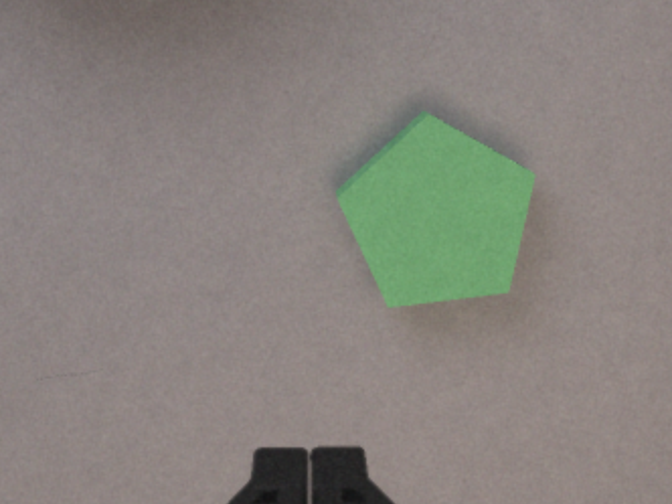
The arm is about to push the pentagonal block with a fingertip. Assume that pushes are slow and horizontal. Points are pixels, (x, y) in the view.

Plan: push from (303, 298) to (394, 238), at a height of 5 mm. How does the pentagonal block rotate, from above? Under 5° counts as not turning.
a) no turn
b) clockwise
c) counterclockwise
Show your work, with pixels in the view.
In the view, it goes mostly right.
The center of mass is at (437, 214).
The push's line passes through the center of mass.
Pushing right, through the center of mass, slides it with almost no turn.
Answer: a
